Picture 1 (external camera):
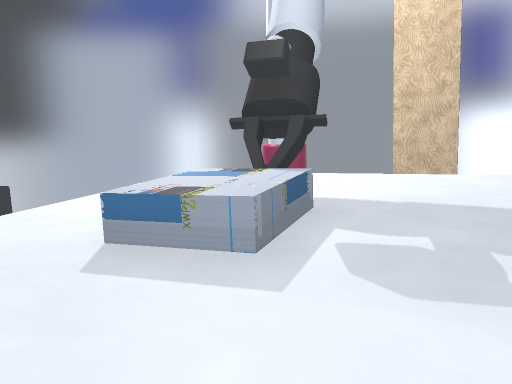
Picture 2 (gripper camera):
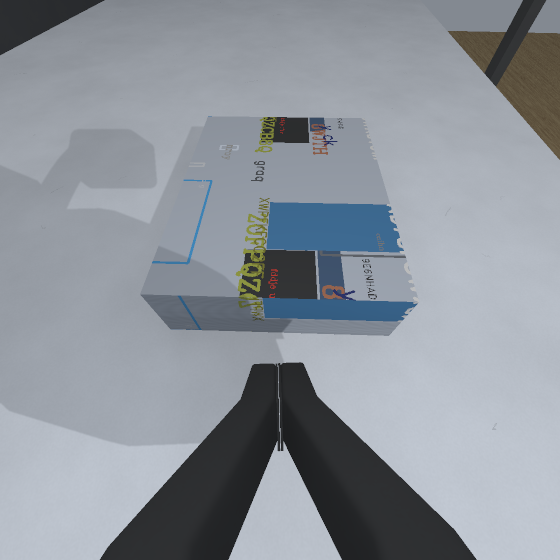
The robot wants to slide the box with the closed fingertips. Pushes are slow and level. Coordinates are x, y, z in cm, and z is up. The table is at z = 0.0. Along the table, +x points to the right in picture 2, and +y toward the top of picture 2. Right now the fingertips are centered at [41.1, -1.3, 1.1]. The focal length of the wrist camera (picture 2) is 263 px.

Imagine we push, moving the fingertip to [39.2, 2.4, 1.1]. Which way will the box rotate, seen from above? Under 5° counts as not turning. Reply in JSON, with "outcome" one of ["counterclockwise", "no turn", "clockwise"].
{"outcome": "clockwise"}

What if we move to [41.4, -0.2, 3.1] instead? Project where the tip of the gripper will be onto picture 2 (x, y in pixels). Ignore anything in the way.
[286, 334]
